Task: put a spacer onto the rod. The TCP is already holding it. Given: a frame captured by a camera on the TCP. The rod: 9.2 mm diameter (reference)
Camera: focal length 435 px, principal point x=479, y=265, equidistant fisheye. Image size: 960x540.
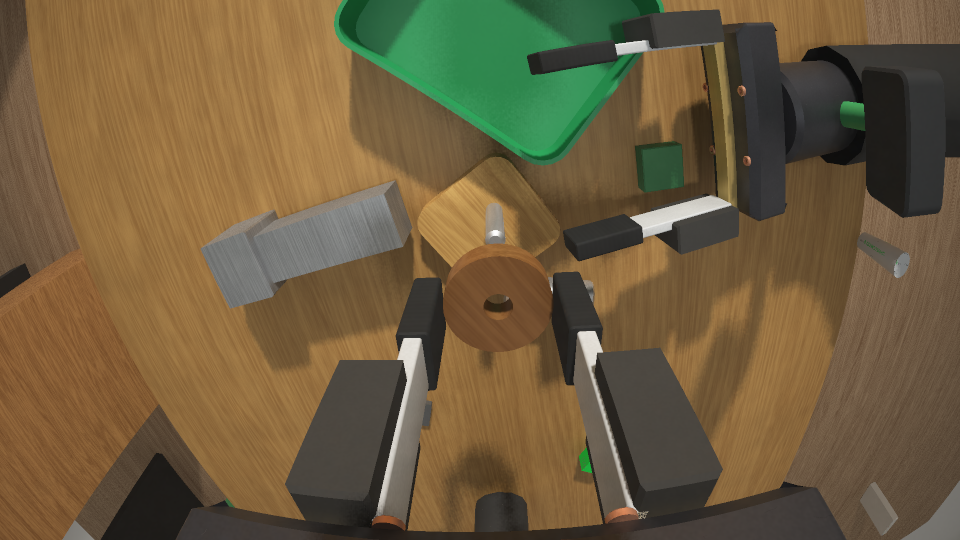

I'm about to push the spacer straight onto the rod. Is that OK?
Yes. It's lined up and straight, so push it straight on.
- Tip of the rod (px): x=495, y=241
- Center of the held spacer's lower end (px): x=497, y=291
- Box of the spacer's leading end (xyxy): [445, 243, 549, 334]
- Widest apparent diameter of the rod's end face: 12 px
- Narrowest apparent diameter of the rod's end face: 11 px
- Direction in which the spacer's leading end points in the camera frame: [0.02, -0.42, 0.91]
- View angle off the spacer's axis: 28°
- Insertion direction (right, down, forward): [0.02, -0.42, 0.91]
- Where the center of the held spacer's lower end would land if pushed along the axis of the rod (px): x=495, y=241
